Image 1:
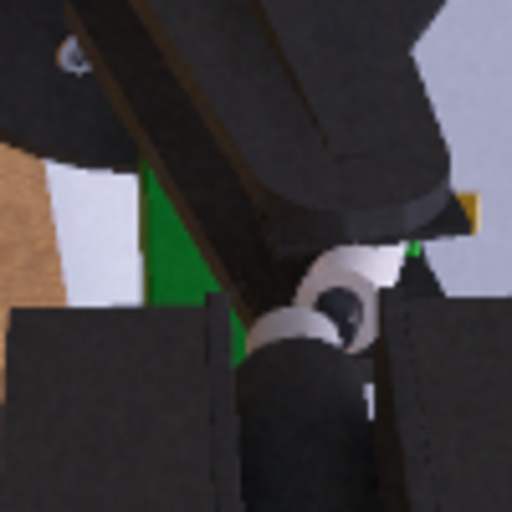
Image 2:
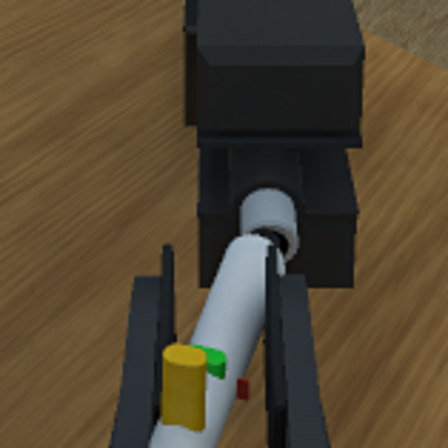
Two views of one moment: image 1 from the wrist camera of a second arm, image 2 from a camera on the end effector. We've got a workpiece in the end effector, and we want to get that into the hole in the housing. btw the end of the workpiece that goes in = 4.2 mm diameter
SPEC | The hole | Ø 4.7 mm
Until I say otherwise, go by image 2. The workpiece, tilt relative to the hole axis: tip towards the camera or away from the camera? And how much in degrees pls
Away, 14 degrees

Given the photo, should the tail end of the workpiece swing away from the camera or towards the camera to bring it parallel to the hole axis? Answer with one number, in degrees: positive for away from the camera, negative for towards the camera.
14

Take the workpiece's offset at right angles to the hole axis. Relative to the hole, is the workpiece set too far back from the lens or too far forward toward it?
Too far forward toward the lens, 3.1 mm.

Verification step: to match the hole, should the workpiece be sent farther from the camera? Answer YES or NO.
YES

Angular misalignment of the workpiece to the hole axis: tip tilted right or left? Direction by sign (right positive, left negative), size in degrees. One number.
14

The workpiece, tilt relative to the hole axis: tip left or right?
Right
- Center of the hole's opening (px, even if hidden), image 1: [292, 343]
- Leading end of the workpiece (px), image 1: [329, 331]
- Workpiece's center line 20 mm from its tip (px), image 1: [364, 254]
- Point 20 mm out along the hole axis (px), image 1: [279, 204]
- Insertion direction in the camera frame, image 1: [0.02, 0.61, -0.79]
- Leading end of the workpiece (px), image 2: [263, 242]
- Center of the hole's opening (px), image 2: [270, 245]
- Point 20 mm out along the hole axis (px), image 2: [279, 387]
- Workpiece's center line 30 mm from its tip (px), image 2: [194, 413]
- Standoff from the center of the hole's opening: 2.7 mm
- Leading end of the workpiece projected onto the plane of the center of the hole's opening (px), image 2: [262, 226]
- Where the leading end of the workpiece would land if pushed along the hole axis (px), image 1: [331, 352]

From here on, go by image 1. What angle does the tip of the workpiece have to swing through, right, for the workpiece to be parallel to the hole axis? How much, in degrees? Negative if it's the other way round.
11
